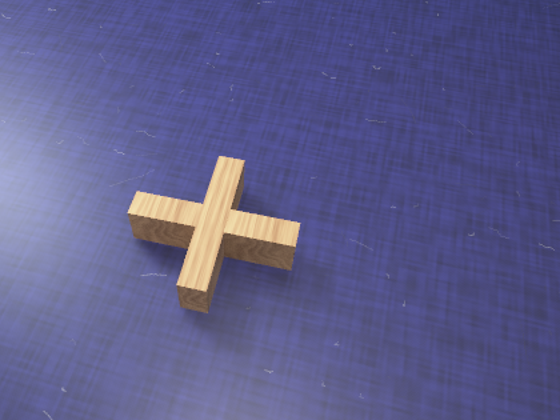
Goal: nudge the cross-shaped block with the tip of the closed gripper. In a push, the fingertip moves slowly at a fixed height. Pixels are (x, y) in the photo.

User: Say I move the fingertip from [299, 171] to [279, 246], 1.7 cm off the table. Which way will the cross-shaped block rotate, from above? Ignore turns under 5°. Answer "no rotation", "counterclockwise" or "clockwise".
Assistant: clockwise
